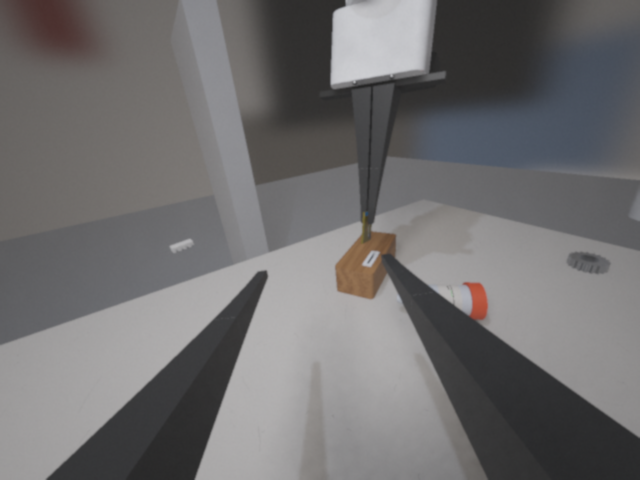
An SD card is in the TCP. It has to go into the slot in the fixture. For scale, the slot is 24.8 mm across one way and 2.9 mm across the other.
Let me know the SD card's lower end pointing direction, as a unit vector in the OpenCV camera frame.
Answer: [-0.03, 0.98, 0.21]
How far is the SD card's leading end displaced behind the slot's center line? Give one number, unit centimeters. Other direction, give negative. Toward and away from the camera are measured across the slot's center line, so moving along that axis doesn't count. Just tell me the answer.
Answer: -0.28
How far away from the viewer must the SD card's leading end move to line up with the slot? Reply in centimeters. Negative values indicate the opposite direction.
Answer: 0.28
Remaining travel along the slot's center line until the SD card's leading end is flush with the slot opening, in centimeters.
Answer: 2.12 cm
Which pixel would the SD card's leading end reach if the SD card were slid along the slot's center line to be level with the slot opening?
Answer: (366, 259)
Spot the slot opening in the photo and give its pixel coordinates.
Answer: (371, 257)
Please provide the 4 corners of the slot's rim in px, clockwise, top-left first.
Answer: (373, 252), (376, 252), (369, 263), (366, 263)
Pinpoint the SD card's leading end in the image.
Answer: (366, 241)
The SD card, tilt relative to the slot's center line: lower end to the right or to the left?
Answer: left
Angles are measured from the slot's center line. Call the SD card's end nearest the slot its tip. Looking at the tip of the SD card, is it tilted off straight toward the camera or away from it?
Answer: Toward
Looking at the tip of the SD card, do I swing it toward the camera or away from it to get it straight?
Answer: Away
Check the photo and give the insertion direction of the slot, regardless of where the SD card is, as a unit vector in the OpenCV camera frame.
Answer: [0.10, 0.90, 0.43]
